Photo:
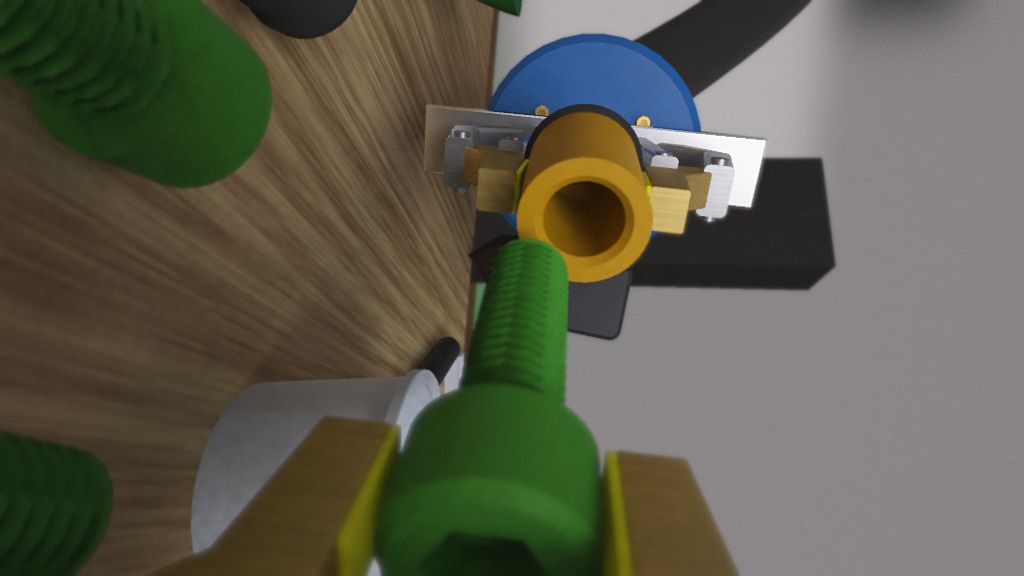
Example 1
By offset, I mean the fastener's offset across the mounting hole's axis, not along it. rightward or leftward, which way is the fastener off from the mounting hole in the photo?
leftward
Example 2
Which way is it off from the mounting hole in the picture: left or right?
Left
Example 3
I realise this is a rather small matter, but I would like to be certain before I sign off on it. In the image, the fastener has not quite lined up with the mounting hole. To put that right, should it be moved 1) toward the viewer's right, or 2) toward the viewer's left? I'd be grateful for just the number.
1
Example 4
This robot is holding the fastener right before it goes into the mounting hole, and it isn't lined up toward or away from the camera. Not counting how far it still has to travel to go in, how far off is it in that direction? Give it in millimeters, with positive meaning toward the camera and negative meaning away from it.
-7.4 mm
